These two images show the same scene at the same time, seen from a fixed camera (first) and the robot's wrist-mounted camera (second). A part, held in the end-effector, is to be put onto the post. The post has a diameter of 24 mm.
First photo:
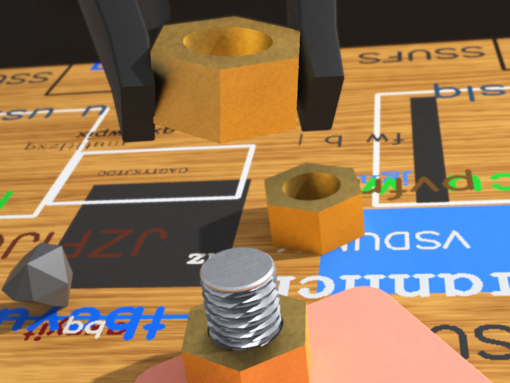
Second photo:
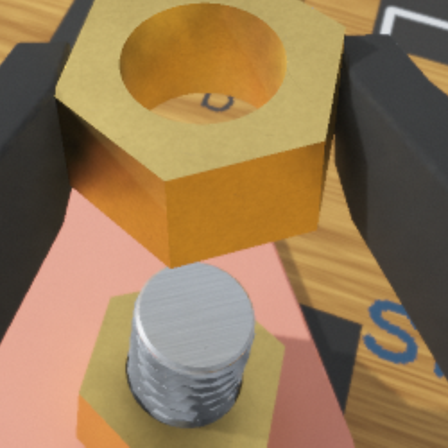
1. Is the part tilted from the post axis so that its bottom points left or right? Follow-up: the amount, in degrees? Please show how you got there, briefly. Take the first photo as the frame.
Bottom at [227, 110]
20 mm back along its center line: [228, 42]
If it were straight, that would be at [218, 42]
The difference has a component of 9.4 px right
At about 3.71 px/mm, that's 9.4 / 3.71 = 2.5 mm
Its upper end leans asin(2.5 / 20) = 7° that way, so its bottom points left
Answer: left, 7 degrees
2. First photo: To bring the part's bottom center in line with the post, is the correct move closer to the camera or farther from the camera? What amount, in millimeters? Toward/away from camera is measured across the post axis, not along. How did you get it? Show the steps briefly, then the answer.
The first photo: bottom at [227, 110], post at [236, 266]
The second photo: bottom at [205, 150], post at [195, 312]
Let g be the gap along the axis, d the offset away from the first photo's camera, and s the offset to the right in the first photo
s ≈ 3.7 mm
In the first photo it looks 43.4 mm out along the axis: 0.84 g + 0.54 d = 43.4
In the second photo it looks 24.1 mm out along the axis: 0.5 g - 0.86 d - 0.09 s = 24.1
Solving: g = 50.9 mm, d = 1.2 mm
Answer: closer, 1.2 mm
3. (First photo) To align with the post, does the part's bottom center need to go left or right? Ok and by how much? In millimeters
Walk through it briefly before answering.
Bottom at [227, 110], post at [236, 266]
Gap along the axis ≈ 50.9 mm
Pushed straight on, it lands at [248, 262]
Its miss has a component of 12.1 px right
Scale that way ≈ 3.26 px/mm
Offset = 12.1 / 3.26 = 3.7 mm
Answer: left, 3.7 mm
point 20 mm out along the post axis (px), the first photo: [228, 210]
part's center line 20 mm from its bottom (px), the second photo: [202, 61]
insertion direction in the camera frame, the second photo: [-0.08, 0.74, 0.67]
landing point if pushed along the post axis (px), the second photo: [175, 316]
